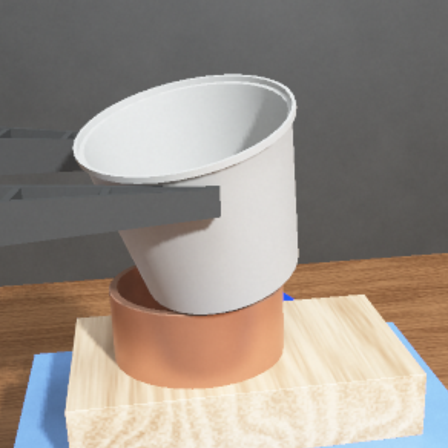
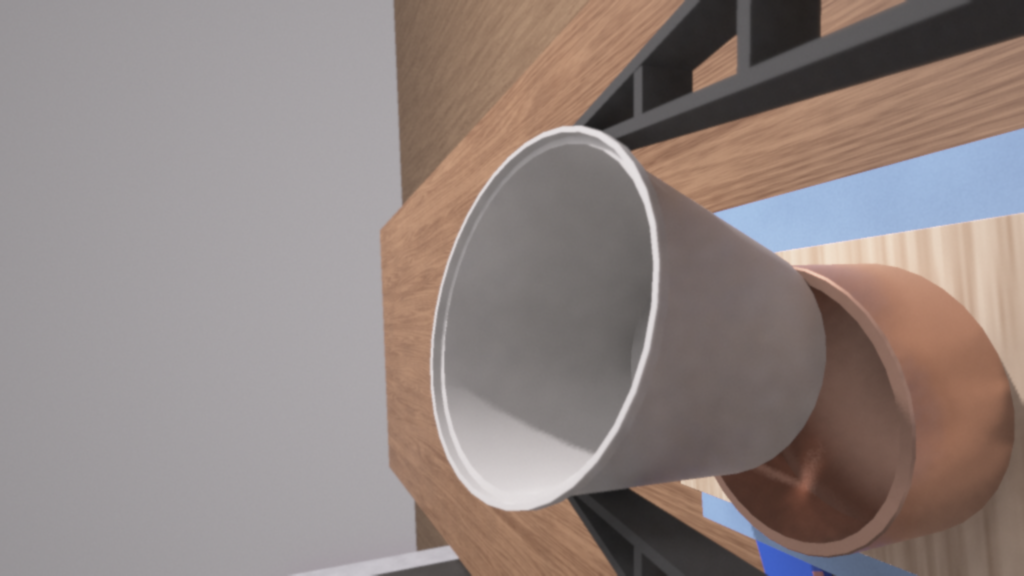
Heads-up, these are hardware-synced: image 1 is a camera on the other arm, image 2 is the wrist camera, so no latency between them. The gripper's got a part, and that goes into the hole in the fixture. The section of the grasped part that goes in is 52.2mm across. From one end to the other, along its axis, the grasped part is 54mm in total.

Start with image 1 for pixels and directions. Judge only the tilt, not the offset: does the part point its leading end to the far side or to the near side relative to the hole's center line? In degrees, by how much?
Far side, 14.0 deg

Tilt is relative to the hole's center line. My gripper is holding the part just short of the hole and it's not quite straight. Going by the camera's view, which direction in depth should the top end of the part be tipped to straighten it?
Away from the camera

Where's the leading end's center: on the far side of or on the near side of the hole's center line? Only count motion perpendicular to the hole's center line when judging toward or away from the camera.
Near side

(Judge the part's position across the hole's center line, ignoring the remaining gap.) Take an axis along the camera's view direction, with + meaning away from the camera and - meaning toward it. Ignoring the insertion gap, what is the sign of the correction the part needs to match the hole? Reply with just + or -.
+

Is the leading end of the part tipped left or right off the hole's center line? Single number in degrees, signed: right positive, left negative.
10.9
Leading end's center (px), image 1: [222, 265]
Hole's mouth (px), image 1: [196, 280]
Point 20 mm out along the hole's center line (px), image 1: [194, 227]
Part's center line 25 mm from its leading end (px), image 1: [206, 202]
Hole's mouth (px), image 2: [776, 405]
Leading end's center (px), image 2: [713, 354]
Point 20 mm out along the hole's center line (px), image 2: [701, 415]
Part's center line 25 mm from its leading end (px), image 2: [633, 336]
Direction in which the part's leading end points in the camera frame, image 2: [0.83, 0.21, 0.52]
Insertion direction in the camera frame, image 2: [0.93, -0.03, 0.35]
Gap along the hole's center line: 9 mm
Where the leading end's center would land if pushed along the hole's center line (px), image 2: [745, 351]
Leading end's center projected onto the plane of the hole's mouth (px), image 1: [223, 290]

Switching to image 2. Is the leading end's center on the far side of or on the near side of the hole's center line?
Far side

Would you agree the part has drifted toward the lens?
No
